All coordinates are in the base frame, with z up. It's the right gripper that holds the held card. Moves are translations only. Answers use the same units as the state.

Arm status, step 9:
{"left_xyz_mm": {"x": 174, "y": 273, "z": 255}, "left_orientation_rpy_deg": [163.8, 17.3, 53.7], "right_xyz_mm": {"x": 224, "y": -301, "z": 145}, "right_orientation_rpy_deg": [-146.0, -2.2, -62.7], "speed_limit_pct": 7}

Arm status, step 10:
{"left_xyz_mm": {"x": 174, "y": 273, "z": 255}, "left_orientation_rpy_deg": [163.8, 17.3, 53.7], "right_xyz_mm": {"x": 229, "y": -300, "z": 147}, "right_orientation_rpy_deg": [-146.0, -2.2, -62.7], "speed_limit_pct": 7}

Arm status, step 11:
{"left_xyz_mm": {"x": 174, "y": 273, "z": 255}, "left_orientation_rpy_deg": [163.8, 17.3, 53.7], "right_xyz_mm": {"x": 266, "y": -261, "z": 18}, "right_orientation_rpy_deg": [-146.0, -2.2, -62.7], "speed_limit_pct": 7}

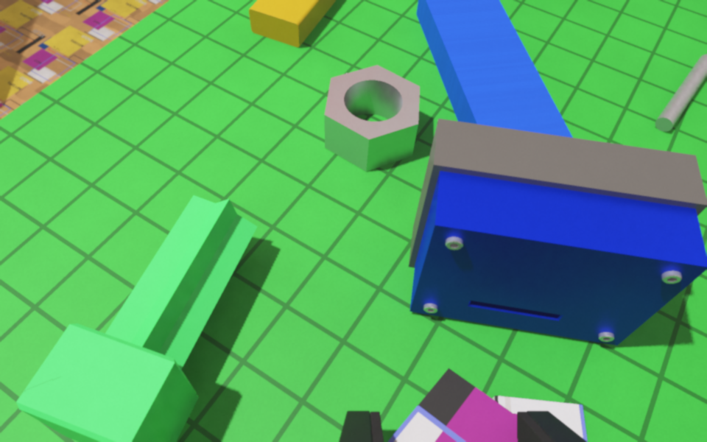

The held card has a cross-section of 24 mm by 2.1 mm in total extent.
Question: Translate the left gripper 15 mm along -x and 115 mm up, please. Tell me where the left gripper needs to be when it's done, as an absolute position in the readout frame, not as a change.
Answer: {"x": 159, "y": 273, "z": 370}
